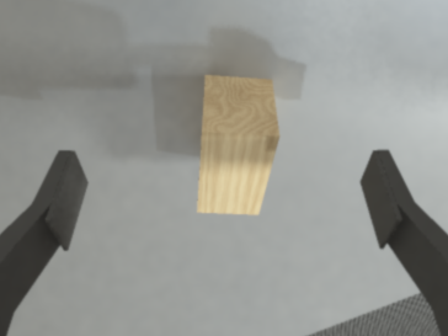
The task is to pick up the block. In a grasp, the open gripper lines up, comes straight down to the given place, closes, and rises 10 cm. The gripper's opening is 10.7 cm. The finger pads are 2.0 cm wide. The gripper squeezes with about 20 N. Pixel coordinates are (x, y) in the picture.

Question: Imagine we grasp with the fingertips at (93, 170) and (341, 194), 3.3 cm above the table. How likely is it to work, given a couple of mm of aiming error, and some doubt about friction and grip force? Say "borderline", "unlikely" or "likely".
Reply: borderline
